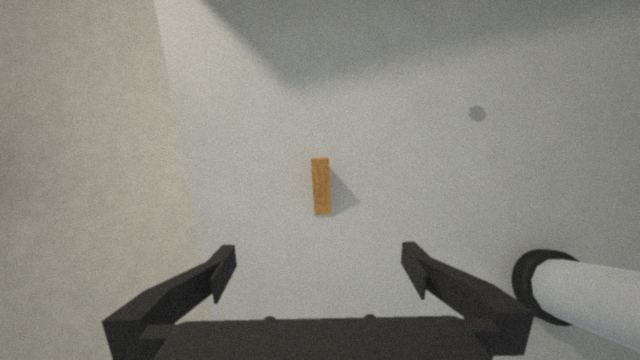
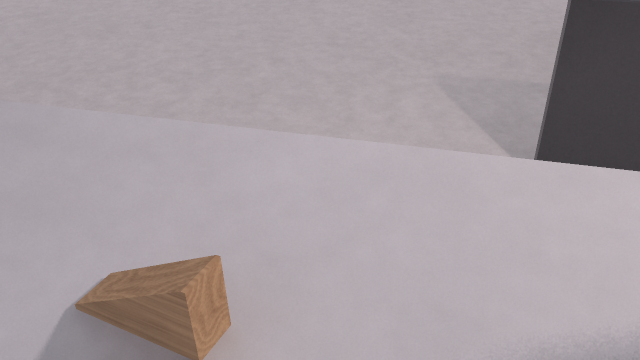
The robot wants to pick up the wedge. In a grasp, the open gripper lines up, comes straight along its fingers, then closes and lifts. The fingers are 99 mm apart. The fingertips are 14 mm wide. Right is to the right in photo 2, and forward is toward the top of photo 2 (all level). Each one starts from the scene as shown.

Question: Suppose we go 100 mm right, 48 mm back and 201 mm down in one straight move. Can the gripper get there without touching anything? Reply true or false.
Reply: false

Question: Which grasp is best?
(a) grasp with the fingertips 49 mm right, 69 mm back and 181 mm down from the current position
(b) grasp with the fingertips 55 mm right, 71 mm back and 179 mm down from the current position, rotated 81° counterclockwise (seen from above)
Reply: (a)

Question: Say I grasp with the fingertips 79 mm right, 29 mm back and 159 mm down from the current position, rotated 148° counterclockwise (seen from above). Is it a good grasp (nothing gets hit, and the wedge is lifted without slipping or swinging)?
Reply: No
